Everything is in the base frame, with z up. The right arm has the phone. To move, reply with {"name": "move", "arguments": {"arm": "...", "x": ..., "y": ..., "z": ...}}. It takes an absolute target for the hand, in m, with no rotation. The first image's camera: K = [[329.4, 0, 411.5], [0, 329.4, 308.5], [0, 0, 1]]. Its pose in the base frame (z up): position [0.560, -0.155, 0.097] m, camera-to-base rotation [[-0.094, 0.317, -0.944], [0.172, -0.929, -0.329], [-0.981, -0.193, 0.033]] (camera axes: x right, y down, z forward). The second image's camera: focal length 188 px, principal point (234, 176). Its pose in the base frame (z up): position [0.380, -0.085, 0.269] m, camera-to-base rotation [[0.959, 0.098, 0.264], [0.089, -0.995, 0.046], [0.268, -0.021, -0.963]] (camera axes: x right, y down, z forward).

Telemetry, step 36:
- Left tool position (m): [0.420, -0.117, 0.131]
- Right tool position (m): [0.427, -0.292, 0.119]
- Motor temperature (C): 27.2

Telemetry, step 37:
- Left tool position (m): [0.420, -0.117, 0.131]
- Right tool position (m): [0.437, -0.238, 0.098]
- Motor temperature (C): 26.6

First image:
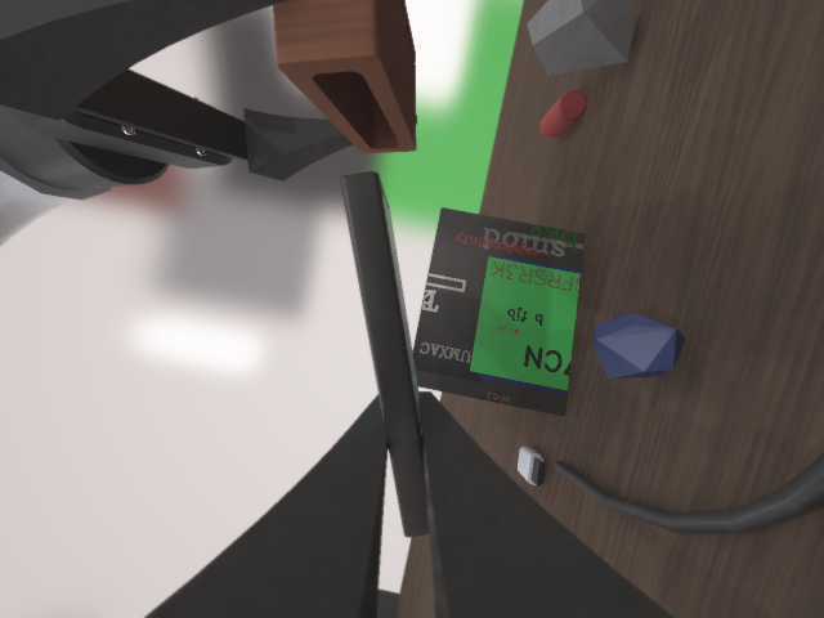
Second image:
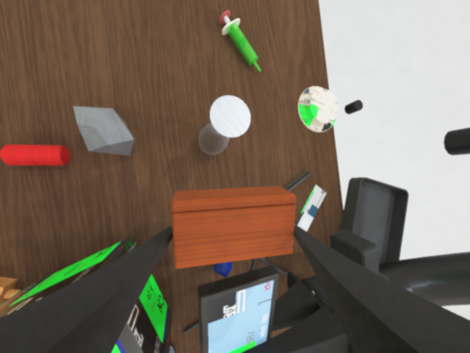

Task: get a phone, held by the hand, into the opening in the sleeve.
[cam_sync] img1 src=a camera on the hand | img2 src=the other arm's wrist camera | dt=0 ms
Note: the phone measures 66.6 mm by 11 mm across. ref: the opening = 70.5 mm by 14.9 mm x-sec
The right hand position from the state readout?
[0.437, -0.238, 0.098]

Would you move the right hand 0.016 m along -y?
{"name": "move", "arguments": {"arm": "right", "x": 0.437, "y": -0.254, "z": 0.098}}
